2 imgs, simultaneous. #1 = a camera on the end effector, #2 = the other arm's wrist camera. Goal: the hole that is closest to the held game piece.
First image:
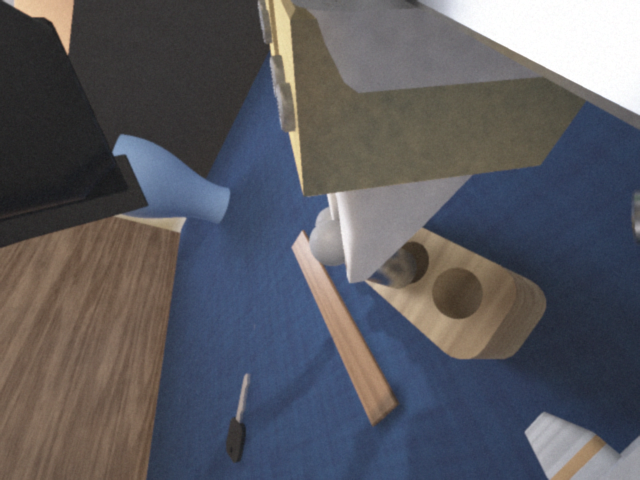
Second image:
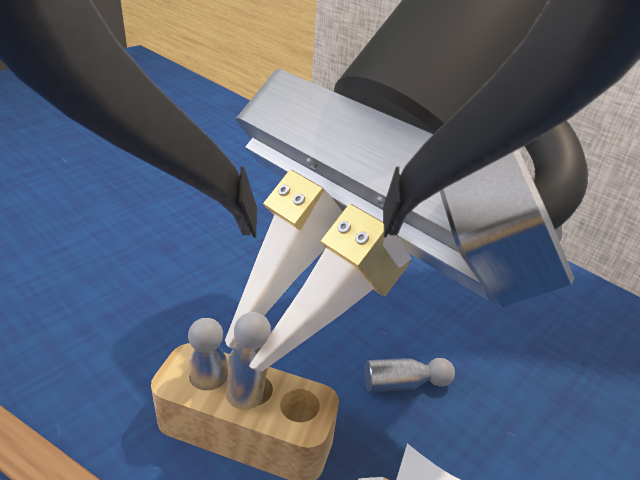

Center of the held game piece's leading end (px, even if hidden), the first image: (398, 269)
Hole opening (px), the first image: (409, 262)
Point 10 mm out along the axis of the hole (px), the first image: (391, 256)
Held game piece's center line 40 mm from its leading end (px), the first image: (317, 237)
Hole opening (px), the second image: (253, 389)
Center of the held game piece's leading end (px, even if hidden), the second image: (244, 394)
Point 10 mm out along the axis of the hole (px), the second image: (253, 373)
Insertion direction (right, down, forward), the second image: [-0.07, 0.80, 0.60]
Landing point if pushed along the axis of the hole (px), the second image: (244, 396)
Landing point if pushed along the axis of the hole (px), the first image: (400, 269)
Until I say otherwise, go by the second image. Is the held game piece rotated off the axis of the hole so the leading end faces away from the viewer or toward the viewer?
Toward
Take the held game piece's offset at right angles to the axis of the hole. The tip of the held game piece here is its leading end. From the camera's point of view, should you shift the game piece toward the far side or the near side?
The far side
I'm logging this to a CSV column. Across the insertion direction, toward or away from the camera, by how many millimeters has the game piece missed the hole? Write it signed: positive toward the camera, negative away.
2.9
